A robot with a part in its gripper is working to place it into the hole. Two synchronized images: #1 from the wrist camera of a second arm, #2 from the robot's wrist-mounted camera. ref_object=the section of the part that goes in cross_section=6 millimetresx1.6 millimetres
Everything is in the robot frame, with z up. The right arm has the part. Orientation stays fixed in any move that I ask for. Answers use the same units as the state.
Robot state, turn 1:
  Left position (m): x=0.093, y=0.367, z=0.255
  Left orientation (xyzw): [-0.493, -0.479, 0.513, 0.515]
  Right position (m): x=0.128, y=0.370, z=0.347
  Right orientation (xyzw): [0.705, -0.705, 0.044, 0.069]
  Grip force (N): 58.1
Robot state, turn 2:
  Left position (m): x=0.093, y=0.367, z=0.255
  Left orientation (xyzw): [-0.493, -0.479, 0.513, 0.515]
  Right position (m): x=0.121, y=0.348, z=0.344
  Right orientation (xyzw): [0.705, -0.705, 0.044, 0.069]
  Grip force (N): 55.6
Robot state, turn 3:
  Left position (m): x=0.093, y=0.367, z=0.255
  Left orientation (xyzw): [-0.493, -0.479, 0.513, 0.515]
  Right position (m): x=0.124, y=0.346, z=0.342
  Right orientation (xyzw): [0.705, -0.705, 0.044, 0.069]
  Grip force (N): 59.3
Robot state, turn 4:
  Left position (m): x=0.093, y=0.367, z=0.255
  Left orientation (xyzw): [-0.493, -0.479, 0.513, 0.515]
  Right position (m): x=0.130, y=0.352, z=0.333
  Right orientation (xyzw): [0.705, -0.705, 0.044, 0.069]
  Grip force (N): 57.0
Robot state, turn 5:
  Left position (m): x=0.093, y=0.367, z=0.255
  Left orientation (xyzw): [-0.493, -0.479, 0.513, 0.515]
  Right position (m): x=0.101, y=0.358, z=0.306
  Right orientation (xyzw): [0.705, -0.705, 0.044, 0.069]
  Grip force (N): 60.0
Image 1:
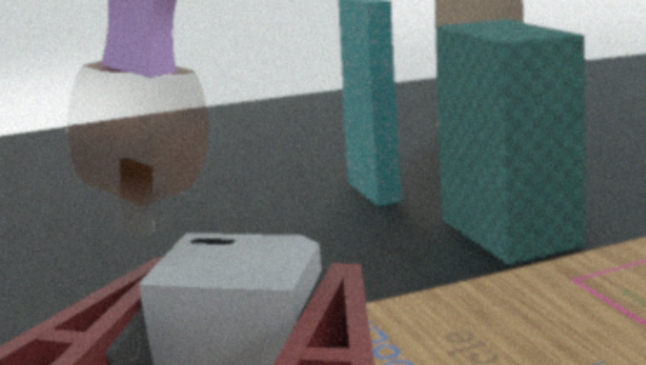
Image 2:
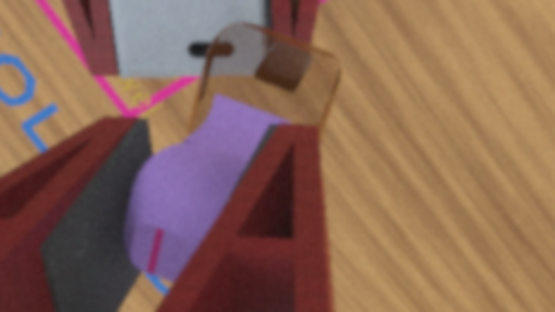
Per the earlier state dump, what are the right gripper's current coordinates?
x=0.101, y=0.358, z=0.306
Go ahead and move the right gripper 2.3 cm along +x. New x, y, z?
x=0.124, y=0.358, z=0.306
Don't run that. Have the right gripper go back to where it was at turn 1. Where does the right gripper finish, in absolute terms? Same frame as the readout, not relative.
x=0.128, y=0.370, z=0.347
